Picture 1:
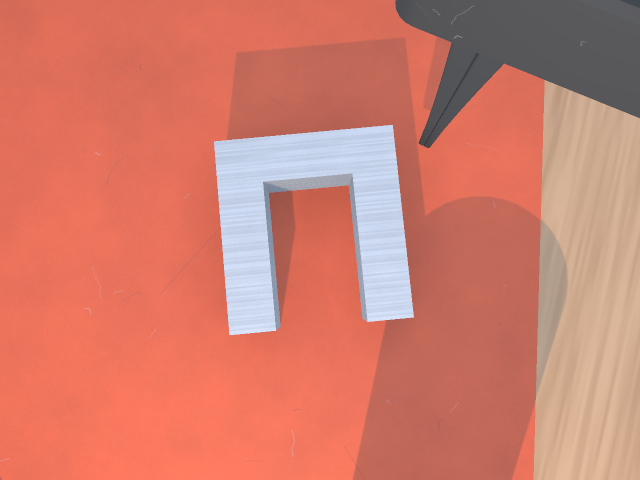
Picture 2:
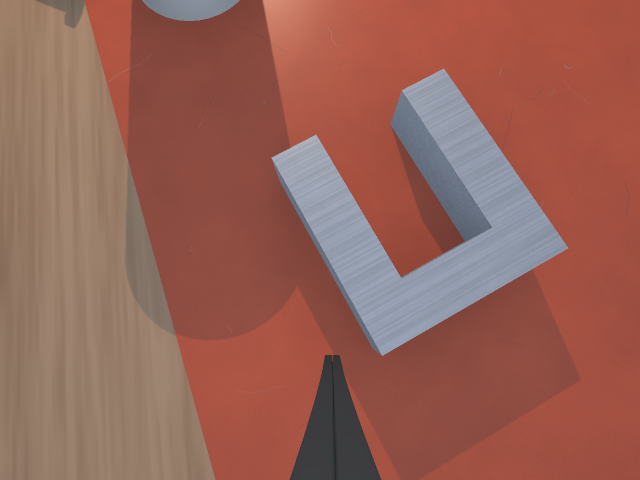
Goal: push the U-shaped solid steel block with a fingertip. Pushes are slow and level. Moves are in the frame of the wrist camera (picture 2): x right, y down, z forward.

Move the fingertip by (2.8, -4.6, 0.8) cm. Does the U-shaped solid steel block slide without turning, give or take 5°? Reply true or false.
true
